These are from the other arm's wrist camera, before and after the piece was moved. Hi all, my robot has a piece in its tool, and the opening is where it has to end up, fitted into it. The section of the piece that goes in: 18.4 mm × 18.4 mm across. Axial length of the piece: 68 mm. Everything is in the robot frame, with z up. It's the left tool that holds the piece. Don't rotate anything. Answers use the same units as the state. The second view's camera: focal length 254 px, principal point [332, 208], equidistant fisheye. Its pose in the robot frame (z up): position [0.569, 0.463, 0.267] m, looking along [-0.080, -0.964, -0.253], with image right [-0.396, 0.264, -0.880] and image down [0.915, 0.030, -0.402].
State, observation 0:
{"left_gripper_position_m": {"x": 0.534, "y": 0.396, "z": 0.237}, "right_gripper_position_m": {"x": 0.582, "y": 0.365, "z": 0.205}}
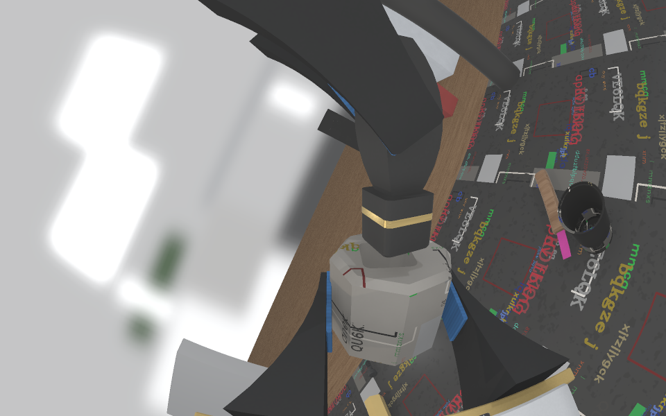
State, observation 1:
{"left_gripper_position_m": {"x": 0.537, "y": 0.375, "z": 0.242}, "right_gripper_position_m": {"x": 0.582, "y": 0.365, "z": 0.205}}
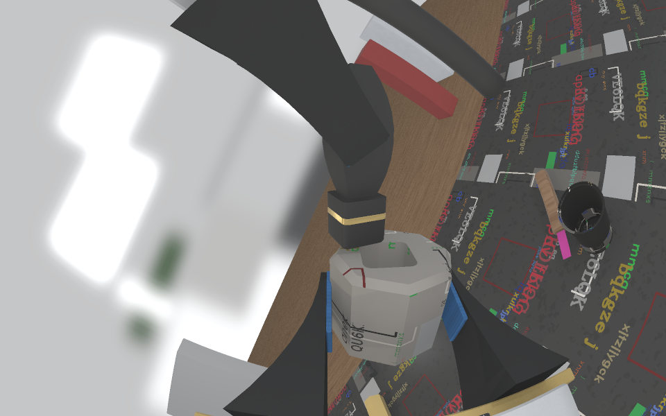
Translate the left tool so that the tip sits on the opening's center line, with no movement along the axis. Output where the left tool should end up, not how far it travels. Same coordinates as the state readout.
{"x": 0.536, "y": 0.388, "z": 0.233}
